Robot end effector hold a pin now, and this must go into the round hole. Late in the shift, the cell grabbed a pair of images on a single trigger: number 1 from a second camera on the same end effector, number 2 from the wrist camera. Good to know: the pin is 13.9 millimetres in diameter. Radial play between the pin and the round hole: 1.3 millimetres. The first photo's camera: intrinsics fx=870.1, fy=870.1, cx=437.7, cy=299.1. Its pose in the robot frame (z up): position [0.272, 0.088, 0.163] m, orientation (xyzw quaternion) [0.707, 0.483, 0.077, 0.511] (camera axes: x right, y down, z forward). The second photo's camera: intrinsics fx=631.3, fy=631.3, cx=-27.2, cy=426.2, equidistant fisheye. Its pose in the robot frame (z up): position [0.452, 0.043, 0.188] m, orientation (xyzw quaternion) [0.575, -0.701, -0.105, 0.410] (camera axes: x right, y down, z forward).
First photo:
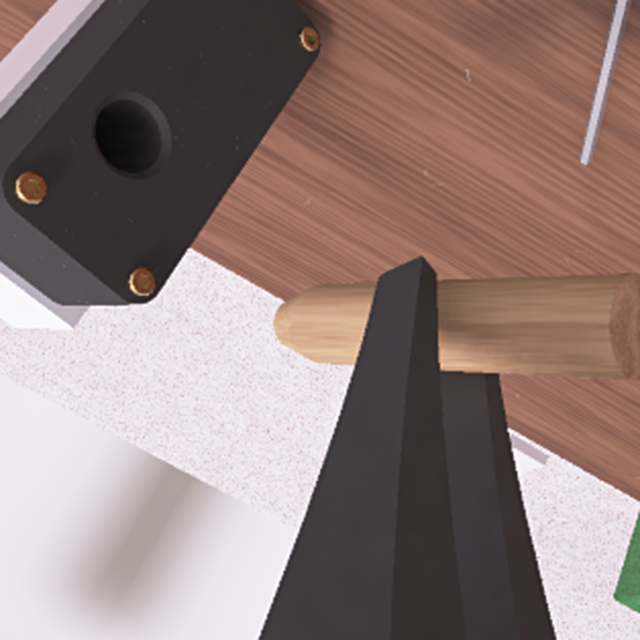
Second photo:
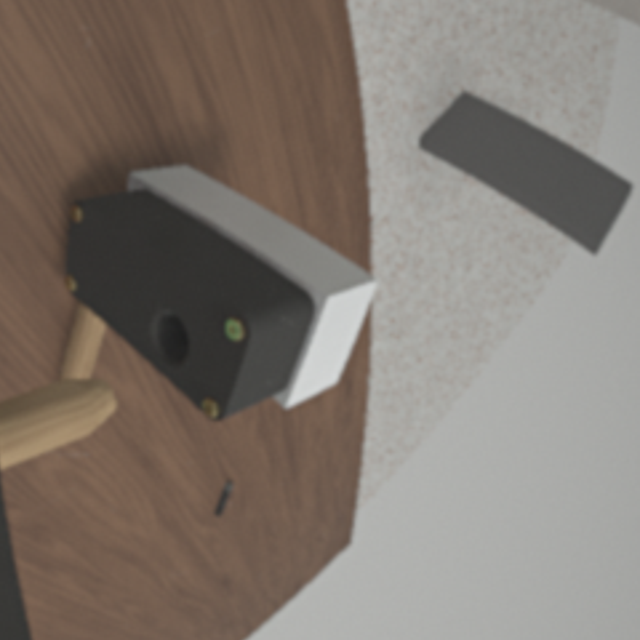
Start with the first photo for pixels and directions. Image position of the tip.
(292, 323)
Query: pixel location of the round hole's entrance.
(133, 135)
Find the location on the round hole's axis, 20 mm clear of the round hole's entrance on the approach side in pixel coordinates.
(184, 122)
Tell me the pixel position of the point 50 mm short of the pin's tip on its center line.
(520, 325)
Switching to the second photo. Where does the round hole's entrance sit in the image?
(169, 338)
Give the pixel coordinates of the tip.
(104, 396)
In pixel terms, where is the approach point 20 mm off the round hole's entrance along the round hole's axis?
(123, 354)
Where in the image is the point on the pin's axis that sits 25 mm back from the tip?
(12, 430)
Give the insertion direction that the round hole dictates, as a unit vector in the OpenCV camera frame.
[0.89, -0.32, 0.32]
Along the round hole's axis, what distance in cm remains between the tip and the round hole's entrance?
5.66 cm
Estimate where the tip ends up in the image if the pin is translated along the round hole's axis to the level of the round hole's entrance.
(261, 337)
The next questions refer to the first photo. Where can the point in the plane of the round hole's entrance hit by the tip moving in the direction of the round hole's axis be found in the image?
(125, 322)
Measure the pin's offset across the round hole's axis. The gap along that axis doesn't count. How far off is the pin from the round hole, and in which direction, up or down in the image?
40.8 mm down
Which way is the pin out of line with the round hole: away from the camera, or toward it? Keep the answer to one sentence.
It is out of line toward the camera.
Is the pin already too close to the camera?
Yes
